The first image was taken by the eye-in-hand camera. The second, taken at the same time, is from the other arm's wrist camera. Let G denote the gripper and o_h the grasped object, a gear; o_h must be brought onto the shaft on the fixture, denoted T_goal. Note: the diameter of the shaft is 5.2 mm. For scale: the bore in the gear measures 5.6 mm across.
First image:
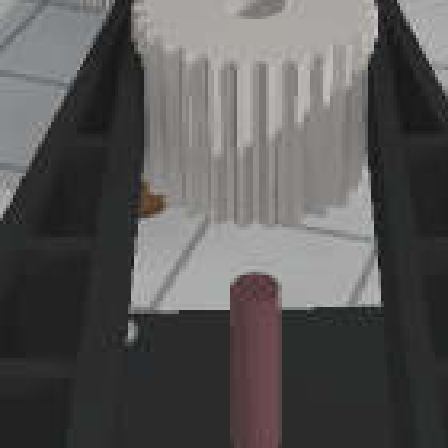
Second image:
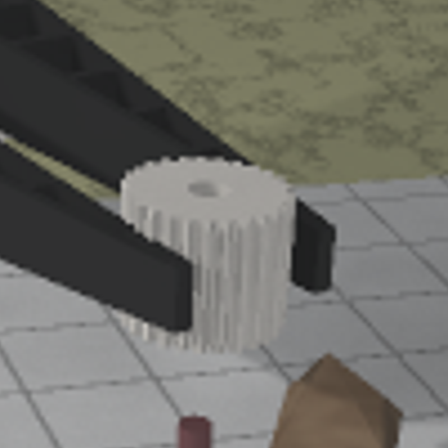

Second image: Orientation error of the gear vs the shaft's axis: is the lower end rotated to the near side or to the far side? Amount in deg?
0 degrees
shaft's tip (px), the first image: (255, 287)
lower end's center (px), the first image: (255, 160)
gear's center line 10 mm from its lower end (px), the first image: (255, 75)
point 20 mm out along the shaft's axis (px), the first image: (254, 129)
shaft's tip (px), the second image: (195, 423)
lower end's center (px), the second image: (201, 316)
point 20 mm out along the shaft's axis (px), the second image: (203, 292)
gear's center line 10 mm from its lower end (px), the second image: (205, 247)
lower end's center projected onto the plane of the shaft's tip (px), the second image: (195, 423)
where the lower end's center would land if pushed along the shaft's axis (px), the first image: (255, 288)
